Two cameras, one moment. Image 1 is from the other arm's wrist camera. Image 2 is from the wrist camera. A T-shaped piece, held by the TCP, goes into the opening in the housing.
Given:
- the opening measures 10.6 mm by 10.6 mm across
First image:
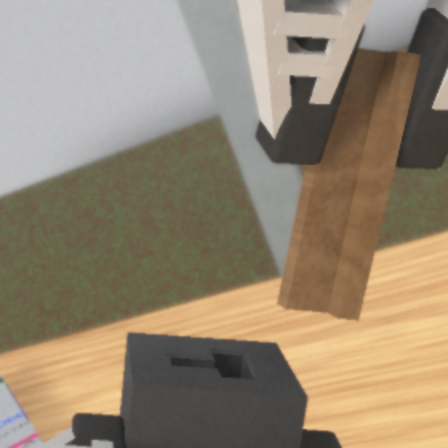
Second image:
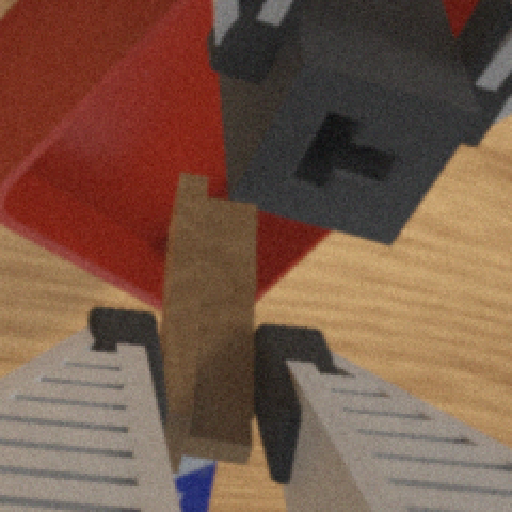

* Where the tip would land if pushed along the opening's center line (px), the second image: (212, 174)
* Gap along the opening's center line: 6 mm
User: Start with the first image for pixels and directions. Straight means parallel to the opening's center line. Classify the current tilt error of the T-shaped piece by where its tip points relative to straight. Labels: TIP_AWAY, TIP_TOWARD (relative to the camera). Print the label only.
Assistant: TIP_TOWARD
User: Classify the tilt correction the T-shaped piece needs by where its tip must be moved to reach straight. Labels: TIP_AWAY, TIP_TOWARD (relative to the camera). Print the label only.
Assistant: TIP_AWAY
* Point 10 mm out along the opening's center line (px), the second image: (361, 215)
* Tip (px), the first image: (312, 309)
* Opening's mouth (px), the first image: (210, 361)
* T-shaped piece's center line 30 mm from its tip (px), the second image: (203, 408)
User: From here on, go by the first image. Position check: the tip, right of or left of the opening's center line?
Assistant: Right
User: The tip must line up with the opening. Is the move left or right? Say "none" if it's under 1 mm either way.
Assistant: Left
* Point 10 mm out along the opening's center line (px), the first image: (219, 291)
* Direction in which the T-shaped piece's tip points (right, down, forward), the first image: [-0.12, 0.95, 0.30]
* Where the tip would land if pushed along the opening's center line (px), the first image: (305, 351)
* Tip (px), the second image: (214, 208)
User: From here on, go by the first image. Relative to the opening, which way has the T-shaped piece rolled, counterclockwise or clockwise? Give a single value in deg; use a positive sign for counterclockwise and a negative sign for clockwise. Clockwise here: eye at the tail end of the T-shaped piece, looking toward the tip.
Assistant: 13
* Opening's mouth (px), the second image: (350, 159)
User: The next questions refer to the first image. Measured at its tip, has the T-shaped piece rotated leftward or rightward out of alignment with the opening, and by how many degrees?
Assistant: Leftward, 3°
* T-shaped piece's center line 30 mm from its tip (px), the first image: (360, 89)
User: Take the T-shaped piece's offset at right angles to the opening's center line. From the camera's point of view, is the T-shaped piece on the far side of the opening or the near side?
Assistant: The far side
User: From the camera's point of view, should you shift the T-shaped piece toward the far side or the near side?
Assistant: The near side
